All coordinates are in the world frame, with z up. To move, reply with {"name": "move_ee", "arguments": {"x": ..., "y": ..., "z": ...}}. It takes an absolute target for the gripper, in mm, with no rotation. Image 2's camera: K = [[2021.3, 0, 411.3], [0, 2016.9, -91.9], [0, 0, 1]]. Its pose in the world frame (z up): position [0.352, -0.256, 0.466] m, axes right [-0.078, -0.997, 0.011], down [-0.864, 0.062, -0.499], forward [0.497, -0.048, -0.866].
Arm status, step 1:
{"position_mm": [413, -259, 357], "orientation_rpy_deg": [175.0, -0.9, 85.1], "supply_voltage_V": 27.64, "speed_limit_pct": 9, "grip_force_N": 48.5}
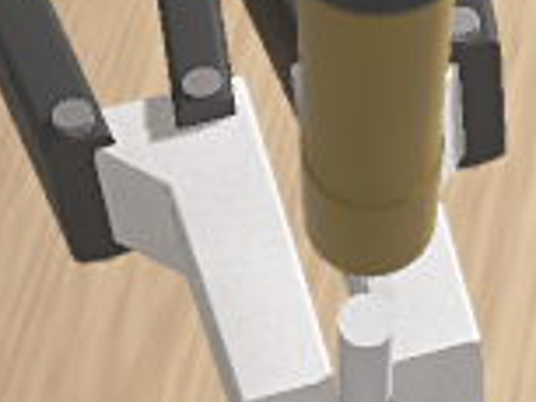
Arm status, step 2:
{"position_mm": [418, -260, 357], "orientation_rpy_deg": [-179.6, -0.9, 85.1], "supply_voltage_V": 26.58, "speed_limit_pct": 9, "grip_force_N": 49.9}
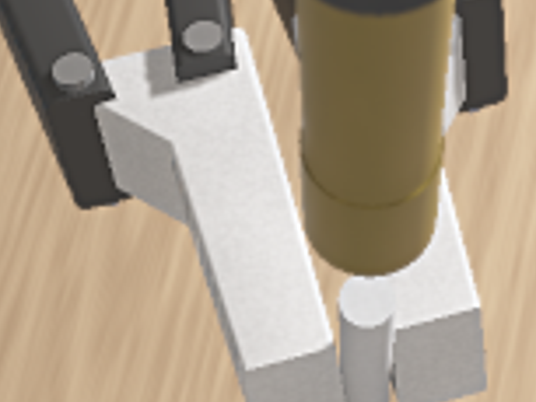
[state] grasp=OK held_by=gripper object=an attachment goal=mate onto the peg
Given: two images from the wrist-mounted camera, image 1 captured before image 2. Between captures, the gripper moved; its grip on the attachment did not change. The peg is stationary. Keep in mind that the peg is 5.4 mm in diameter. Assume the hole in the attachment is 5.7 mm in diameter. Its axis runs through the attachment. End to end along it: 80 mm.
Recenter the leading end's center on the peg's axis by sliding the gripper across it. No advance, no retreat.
{"name": "move_ee", "arguments": {"x": 418, "y": -260, "z": 357}}
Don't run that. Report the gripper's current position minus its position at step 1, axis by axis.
[5, -1, 0]
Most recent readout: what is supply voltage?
26.58 V
